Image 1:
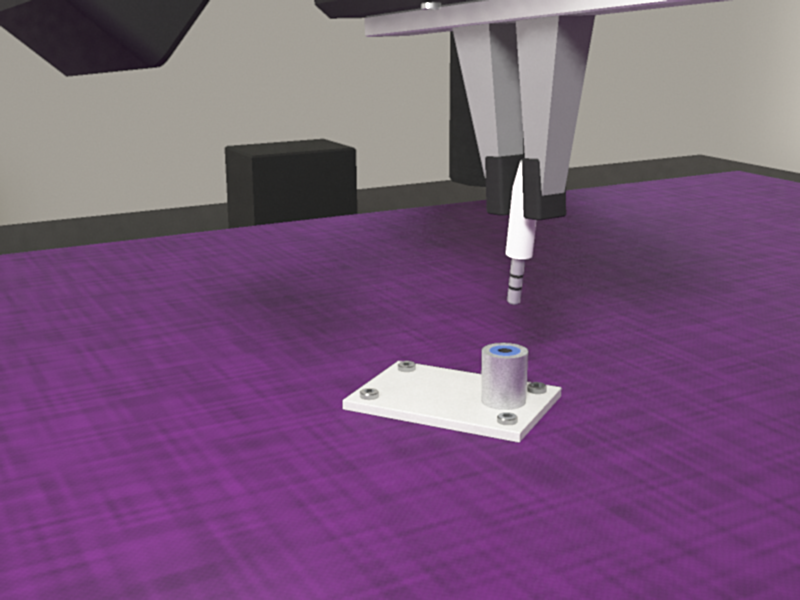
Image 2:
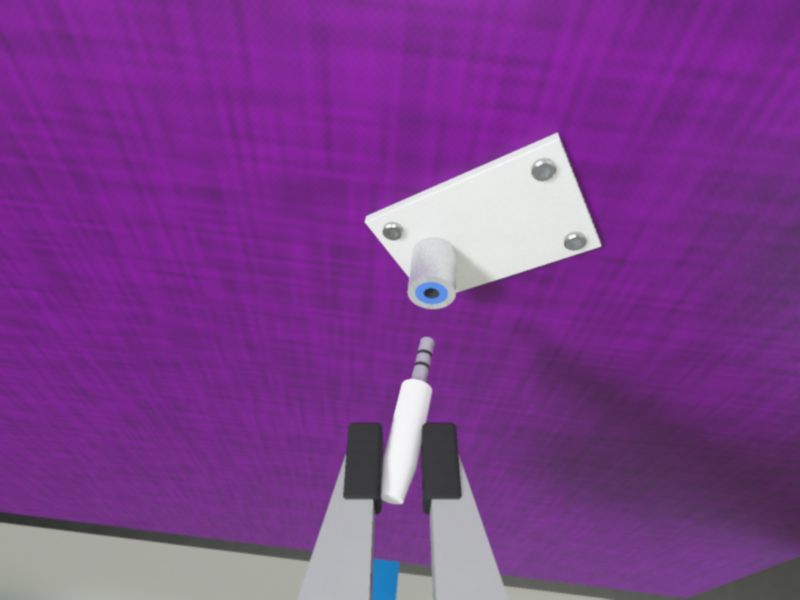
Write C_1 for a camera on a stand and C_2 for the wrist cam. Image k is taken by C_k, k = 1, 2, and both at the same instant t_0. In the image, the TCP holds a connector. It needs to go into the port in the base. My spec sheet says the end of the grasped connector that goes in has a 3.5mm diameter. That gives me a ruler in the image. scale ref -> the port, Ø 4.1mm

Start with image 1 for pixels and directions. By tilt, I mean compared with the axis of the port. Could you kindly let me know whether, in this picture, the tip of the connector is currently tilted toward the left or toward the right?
The tip is tilted toward the left.
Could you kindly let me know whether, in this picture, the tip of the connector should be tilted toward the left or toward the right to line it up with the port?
The tip should be tilted toward the right.
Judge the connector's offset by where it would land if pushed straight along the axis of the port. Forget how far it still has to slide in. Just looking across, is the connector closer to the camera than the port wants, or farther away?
farther away
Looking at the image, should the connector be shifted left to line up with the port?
Yes
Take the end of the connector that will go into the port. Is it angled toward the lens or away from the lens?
Away from the lens
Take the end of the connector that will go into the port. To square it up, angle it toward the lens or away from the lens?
Toward the lens
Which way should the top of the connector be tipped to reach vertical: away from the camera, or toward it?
away
